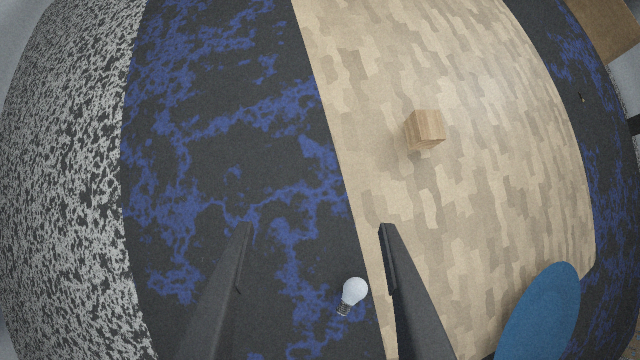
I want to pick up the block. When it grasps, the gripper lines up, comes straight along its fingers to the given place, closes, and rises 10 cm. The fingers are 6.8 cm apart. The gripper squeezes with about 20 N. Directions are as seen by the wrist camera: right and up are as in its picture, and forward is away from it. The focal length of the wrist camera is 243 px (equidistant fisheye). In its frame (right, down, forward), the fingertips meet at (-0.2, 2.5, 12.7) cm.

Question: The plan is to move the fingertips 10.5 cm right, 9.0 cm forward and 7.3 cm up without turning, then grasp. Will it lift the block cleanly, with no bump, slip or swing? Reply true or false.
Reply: true

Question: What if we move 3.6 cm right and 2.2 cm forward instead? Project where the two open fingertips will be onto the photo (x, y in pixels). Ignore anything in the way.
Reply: (320, 220) and (423, 218)

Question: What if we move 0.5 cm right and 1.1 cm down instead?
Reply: (263, 246) and (387, 246)

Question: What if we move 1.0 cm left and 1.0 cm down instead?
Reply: (237, 243) and (360, 246)

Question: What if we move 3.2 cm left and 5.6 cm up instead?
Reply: (202, 126) and (320, 123)
